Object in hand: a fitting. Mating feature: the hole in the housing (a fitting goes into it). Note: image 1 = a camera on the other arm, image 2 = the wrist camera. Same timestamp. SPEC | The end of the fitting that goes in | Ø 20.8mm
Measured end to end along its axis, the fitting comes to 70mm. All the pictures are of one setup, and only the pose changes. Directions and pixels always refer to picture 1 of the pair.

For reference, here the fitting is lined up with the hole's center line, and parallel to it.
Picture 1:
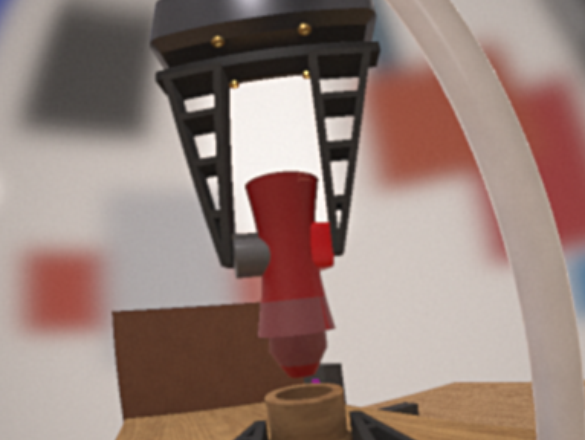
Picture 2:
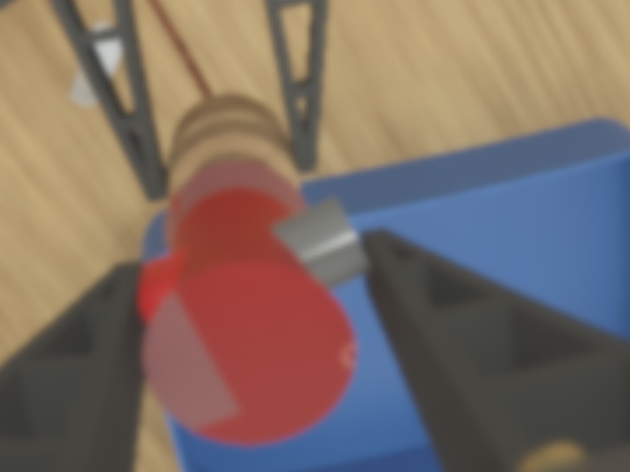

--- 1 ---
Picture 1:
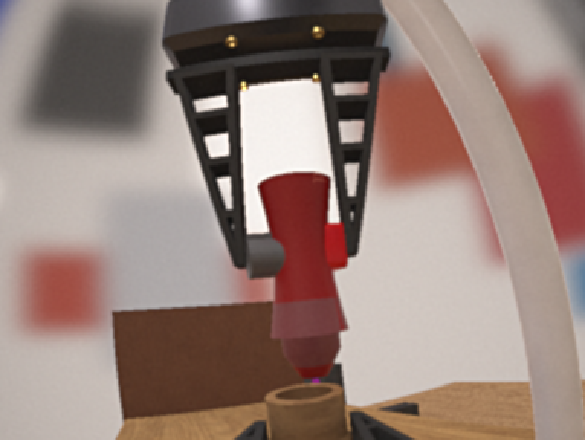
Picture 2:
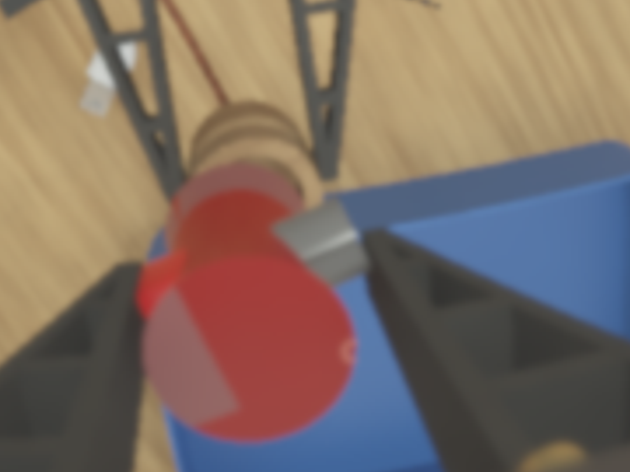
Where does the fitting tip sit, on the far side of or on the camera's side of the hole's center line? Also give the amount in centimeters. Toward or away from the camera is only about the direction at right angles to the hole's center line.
0.0 cm
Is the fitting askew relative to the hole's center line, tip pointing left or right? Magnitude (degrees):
0°
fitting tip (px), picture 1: [315, 375]
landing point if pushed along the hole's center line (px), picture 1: [316, 391]

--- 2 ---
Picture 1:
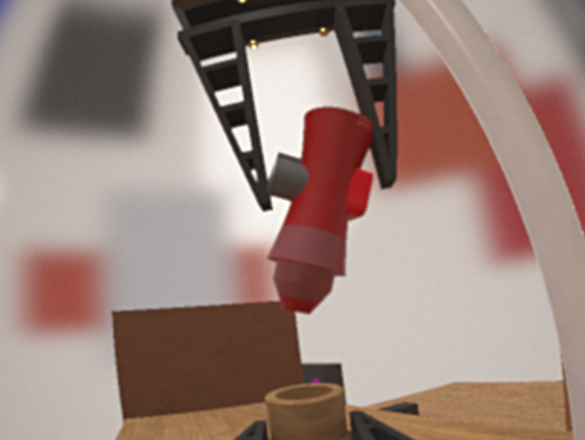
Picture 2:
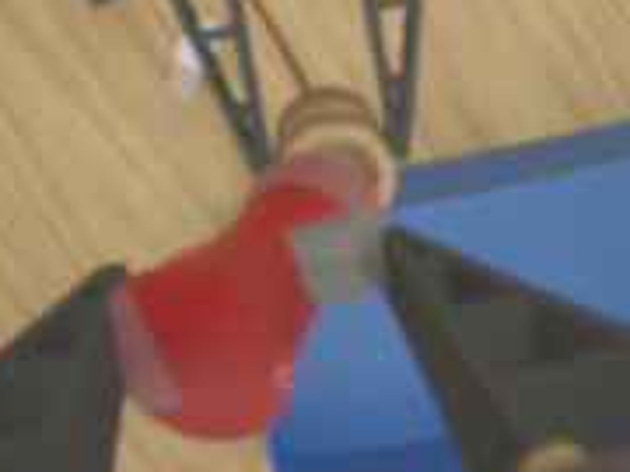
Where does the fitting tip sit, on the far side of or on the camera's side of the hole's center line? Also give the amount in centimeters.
0.5 cm to the camera's side
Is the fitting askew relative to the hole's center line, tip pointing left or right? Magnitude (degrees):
19° left
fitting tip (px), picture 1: [296, 311]
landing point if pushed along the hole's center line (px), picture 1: [305, 395]

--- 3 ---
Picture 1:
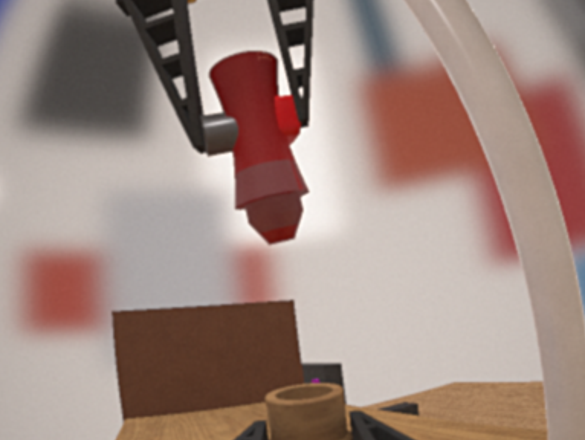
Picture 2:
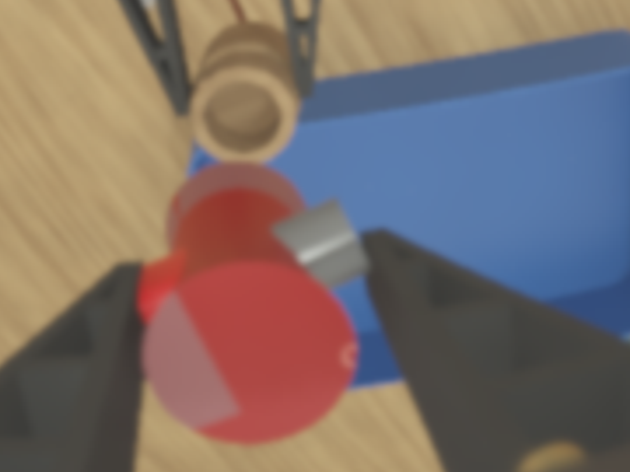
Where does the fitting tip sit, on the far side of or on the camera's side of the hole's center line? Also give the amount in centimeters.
0.0 cm
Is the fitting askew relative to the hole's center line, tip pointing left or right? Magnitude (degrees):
7° right
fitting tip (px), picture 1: [281, 242]
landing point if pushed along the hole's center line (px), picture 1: [298, 393]
